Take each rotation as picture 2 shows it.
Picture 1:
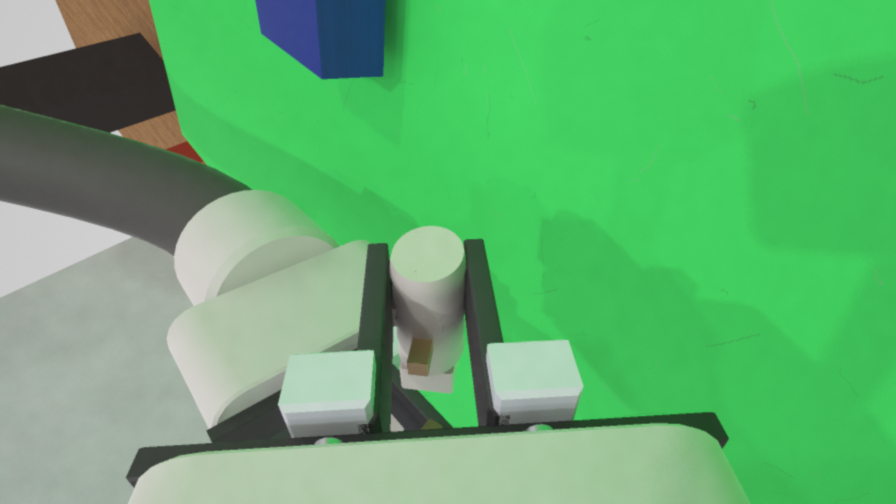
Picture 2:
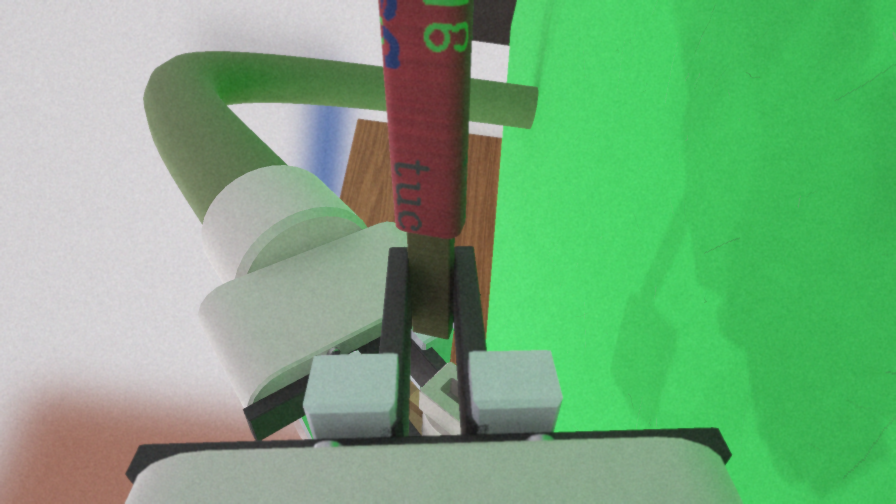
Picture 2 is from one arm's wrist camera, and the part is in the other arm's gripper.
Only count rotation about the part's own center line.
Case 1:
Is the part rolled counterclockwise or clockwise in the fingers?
counterclockwise
